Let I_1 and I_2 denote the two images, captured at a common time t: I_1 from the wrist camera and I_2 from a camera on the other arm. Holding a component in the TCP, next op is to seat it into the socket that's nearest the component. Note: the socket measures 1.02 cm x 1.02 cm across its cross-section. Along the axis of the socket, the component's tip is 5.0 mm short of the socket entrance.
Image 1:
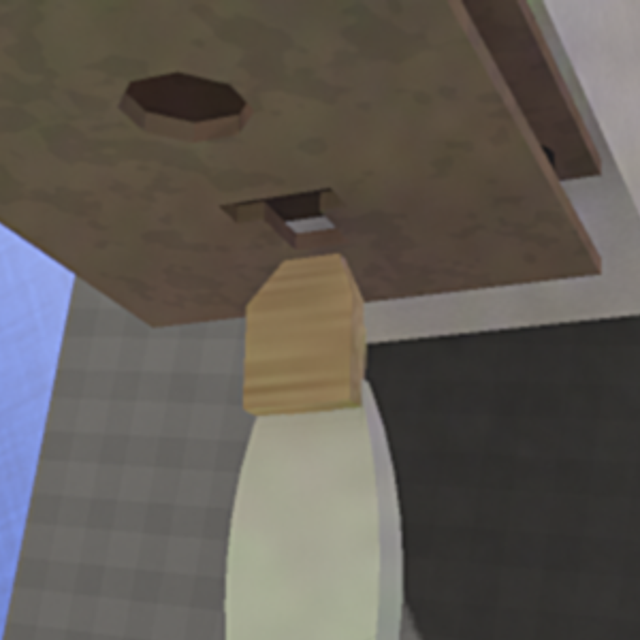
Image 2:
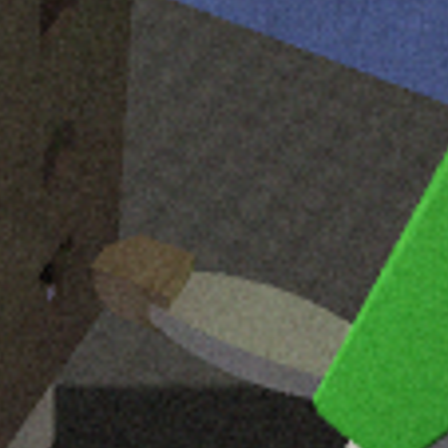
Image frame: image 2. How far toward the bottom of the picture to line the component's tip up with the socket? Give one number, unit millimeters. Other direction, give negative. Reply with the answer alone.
3

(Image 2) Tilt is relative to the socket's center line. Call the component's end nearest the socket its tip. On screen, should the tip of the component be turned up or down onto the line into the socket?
down

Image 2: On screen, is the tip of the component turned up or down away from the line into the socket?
up

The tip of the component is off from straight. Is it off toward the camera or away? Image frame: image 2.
toward

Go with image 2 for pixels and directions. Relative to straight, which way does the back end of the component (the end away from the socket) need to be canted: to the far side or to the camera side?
Camera side

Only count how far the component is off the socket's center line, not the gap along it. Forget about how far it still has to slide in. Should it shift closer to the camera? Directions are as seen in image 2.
Yes

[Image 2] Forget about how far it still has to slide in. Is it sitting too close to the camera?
No
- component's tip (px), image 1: (323, 267)
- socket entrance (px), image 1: (298, 222)
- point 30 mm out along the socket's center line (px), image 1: (279, 571)
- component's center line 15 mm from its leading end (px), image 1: (317, 445)
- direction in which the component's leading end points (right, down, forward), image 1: [0.03, -0.98, 0.18]
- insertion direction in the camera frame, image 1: [0.05, -0.97, 0.22]
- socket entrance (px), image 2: (56, 280)
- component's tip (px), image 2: (97, 270)
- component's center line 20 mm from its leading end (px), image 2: (226, 320)
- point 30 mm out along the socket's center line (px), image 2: (251, 347)
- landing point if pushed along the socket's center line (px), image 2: (66, 259)
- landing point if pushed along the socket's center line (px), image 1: (326, 211)
